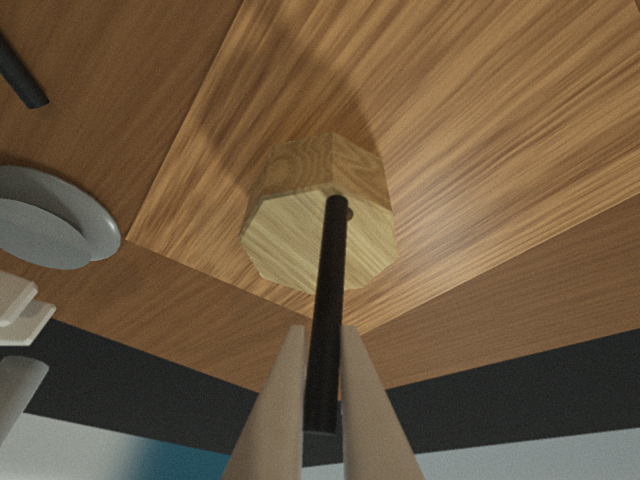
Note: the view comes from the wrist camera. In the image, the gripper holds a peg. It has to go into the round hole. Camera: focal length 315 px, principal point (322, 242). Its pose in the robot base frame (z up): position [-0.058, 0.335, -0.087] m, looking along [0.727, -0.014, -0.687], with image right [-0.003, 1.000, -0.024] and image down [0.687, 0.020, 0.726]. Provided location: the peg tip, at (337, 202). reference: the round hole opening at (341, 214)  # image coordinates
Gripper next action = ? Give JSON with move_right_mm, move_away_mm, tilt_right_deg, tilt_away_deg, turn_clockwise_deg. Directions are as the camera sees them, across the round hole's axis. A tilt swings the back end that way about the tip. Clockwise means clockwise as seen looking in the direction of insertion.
{"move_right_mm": 2.0, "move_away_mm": 9.7, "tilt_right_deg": 4, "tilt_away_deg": -8, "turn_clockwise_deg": 0}

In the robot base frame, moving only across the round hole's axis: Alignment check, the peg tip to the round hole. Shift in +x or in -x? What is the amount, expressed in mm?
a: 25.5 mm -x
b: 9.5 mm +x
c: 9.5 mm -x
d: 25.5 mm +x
b

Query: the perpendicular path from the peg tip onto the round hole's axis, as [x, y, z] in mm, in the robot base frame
[9.5, 2.5, 0.0]

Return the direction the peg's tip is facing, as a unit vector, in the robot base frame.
[-0.15, 0.06, -0.99]

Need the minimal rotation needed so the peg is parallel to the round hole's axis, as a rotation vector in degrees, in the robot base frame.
[-4, -8, 0]
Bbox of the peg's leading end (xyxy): [325, 194, 348, 210]
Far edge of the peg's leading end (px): (337, 210)
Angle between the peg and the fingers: 13 degrees
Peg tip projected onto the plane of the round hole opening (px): (337, 197)
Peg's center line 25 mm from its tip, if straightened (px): (337, 248)
